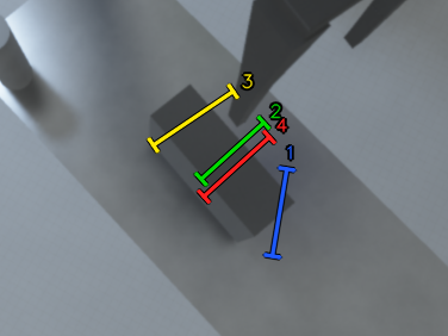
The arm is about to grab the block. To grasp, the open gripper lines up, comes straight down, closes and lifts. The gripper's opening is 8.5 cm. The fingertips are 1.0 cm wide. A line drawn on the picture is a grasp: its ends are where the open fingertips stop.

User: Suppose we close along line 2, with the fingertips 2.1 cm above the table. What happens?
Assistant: A finger hits the block on the way in.
